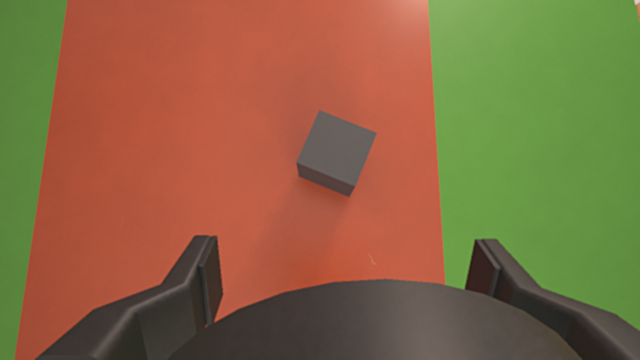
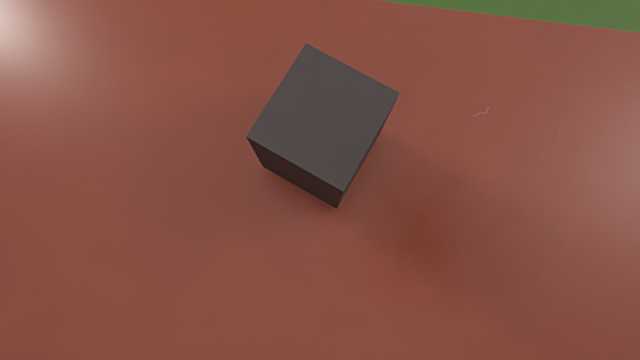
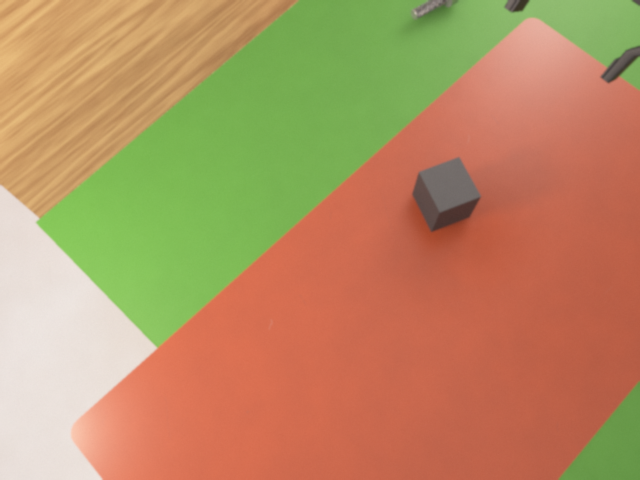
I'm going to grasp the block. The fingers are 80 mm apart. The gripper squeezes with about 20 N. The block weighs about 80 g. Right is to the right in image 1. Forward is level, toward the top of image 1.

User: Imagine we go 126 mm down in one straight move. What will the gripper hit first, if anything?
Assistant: Nothing
